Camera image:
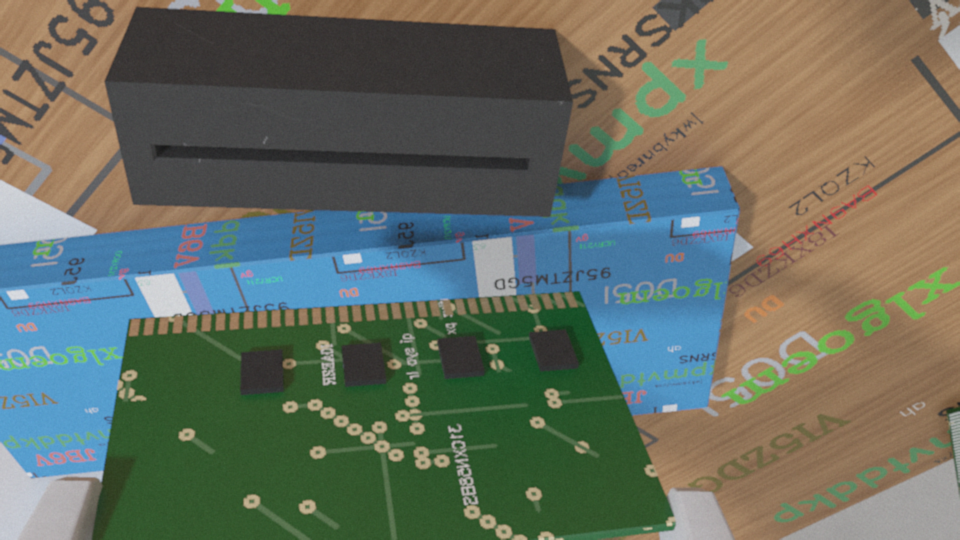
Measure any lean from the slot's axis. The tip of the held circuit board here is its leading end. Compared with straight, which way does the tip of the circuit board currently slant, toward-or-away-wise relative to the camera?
Away from the camera
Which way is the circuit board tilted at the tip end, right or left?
Left
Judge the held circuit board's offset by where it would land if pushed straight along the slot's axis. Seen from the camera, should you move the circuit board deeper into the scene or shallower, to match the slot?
Deeper
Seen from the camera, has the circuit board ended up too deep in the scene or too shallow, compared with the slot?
Too shallow
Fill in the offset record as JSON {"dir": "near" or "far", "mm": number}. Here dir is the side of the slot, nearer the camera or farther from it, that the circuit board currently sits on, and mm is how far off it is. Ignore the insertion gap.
{"dir": "near", "mm": 4}
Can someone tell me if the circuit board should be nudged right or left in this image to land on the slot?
It should be nudged left.
